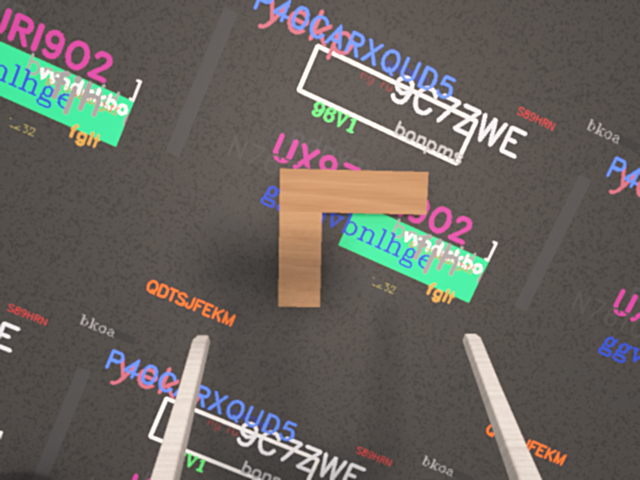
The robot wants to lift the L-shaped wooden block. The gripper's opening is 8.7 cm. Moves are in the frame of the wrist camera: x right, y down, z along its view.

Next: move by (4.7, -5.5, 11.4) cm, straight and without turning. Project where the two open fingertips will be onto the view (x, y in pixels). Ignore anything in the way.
(335, 206) and (473, 206)

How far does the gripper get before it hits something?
About 12.8 cm

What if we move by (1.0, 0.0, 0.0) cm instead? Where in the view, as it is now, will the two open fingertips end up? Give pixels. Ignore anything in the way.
(238, 339) and (493, 337)

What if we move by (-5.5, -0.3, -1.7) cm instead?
(7, 344) and (302, 341)
